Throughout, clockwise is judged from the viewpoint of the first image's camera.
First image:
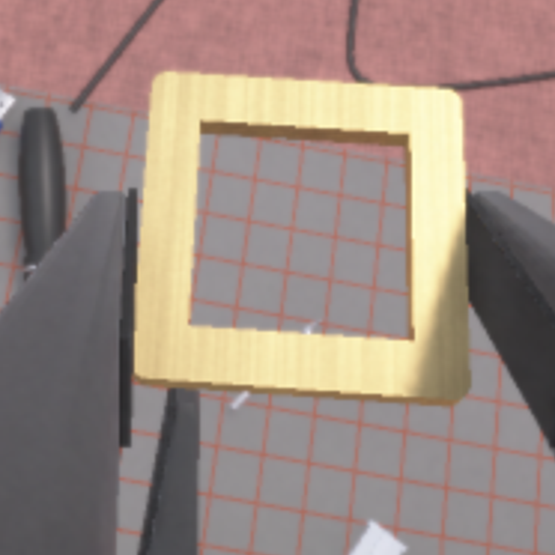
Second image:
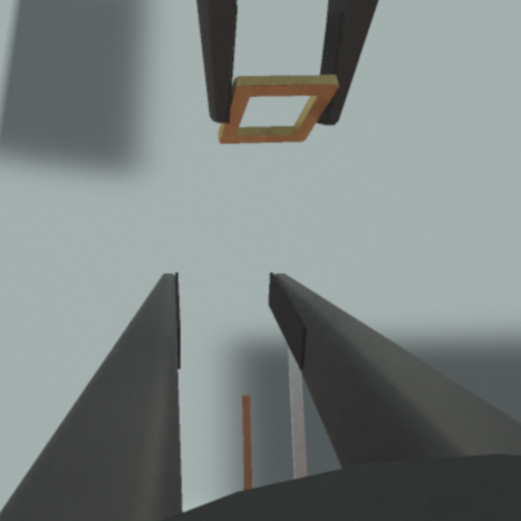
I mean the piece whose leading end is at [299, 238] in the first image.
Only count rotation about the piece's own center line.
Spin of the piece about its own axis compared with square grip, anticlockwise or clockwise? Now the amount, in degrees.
Clockwise, 4°
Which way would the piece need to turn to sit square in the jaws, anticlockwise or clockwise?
Anticlockwise
